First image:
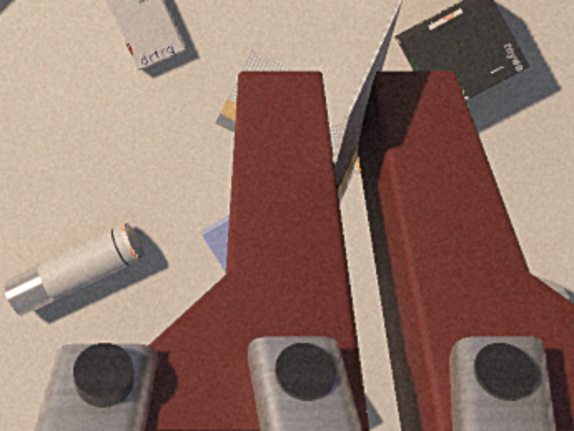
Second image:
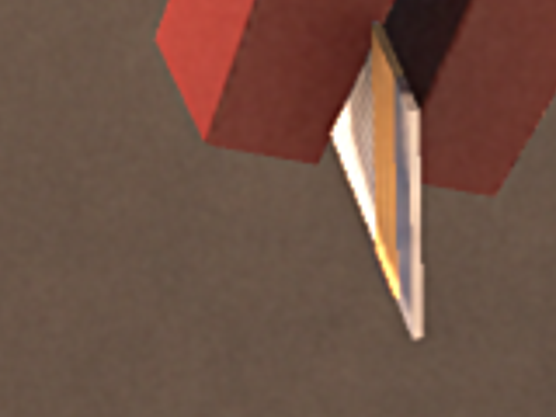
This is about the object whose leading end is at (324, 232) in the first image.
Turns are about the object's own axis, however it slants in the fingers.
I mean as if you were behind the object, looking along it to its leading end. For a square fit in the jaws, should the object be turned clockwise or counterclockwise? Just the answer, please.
Counterclockwise
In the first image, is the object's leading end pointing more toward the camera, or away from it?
Away
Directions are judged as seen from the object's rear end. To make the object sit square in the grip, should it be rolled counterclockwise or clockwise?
Counterclockwise
